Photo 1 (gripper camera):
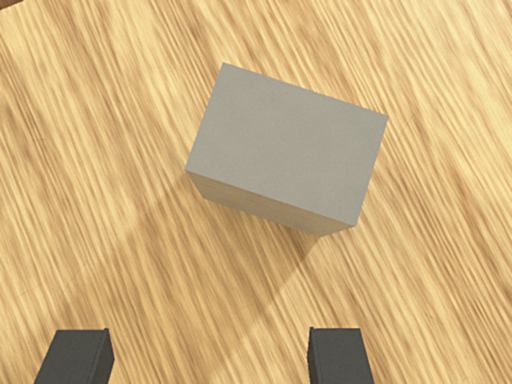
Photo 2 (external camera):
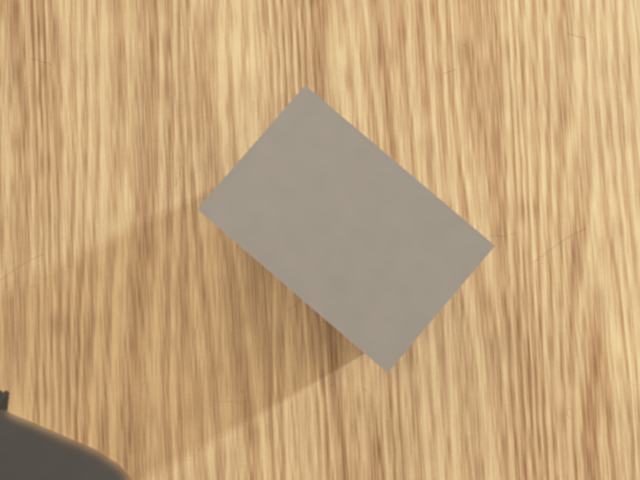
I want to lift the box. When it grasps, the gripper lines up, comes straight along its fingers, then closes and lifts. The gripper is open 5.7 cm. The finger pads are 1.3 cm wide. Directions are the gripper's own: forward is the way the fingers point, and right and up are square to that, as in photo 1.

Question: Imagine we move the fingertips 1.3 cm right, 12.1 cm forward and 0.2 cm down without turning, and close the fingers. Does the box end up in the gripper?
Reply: No

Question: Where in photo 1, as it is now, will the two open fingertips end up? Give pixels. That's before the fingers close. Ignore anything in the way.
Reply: (194, 156) and (306, 156)

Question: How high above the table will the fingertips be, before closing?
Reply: 6.6 cm
